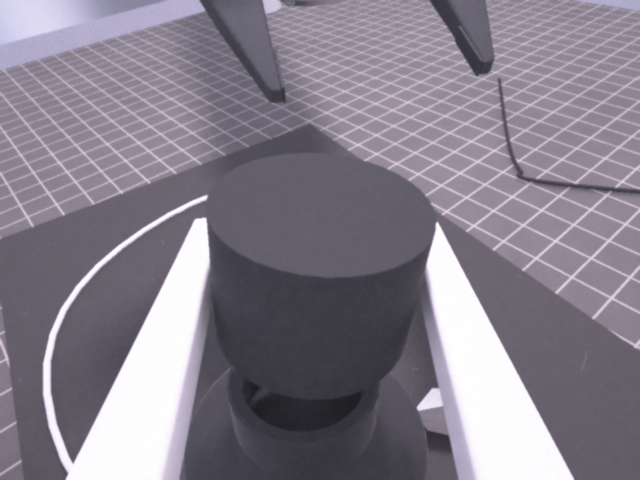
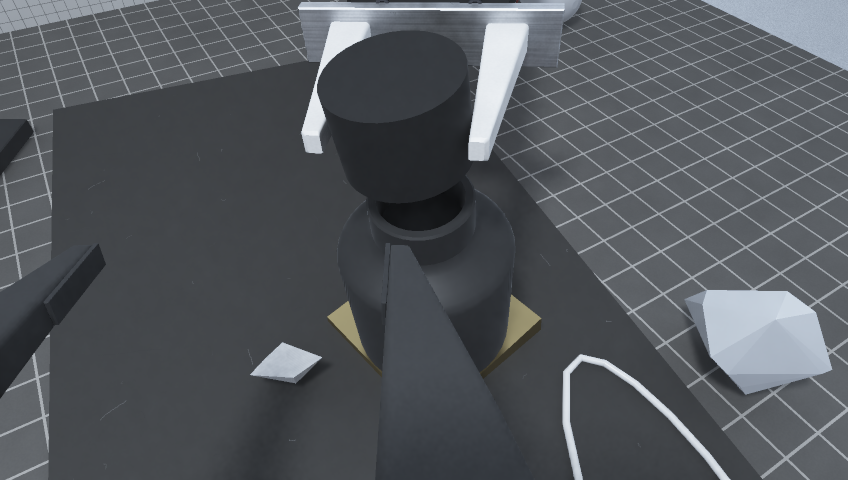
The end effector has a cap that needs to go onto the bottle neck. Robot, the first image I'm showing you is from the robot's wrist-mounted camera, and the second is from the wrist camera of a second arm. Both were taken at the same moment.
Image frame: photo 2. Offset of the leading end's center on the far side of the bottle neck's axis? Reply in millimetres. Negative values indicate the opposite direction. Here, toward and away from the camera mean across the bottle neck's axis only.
0.4
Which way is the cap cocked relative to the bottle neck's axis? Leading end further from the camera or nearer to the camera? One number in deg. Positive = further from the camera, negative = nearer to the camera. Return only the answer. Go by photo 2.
-1.0
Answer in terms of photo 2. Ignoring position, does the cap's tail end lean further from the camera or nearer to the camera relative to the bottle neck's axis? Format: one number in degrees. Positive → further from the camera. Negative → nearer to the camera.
1.0
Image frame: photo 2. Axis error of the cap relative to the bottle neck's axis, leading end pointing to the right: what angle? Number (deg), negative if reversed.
4.5
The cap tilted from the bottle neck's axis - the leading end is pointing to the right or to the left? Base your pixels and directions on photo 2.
Right
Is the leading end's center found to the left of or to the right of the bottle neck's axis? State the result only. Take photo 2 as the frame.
Left
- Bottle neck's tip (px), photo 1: (303, 374)
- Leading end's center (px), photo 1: (311, 318)
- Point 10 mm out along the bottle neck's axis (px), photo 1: (302, 347)
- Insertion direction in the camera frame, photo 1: [0.00, 0.81, 0.59]
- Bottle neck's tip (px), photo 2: (420, 196)
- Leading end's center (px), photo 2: (409, 154)
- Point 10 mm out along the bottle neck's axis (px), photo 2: (418, 175)
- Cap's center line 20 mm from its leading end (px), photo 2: (397, 104)
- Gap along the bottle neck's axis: 19.4 mm
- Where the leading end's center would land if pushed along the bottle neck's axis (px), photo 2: (413, 196)
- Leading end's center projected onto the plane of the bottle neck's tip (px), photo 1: (313, 373)
